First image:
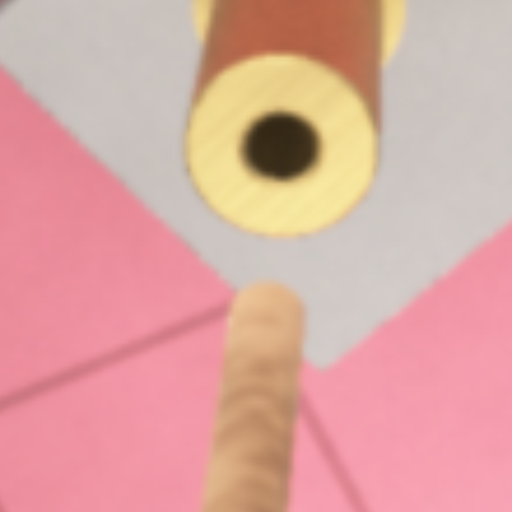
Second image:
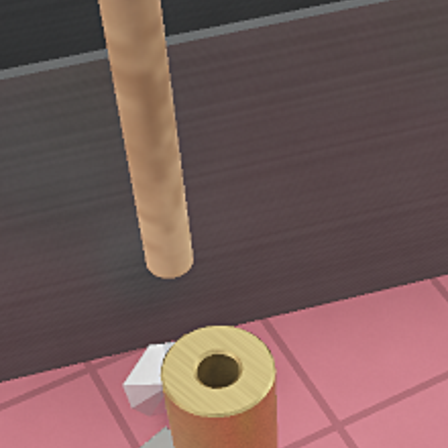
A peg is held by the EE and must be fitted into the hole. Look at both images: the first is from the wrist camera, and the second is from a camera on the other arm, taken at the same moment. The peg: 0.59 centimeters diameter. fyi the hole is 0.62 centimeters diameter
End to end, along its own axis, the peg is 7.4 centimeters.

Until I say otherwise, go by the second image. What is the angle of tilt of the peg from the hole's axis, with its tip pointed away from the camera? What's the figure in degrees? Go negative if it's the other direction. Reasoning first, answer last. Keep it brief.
If it were straight, the peg would be seen about 44° from end-on
It's seen about 44° from end-on
Its rear end leans 44 - 44 = 0°
Answer: 0
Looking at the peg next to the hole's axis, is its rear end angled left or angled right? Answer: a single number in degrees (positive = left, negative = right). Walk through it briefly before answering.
Tip at (169, 260)
30 mm back along its center line: (136, 47)
If it were straight, that would be at (136, 47)
The difference has a component of 0.0 px left
At about 9.98 px/mm, that's 0.0 / 9.98 = 0.0 mm
Its rear end leans asin(0.0 / 30) = 0° that way
Answer: 0
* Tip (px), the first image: (267, 315)
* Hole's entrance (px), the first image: (281, 150)
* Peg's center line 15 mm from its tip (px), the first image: (256, 409)
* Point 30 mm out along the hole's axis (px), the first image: (261, 310)
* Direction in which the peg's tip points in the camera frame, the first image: [0.12, -0.47, 0.87]
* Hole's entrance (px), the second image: (217, 368)
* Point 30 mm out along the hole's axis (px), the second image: (199, 211)
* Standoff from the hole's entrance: 22.0 mm
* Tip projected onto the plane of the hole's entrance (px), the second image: (186, 370)
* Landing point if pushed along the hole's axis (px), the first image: (281, 198)
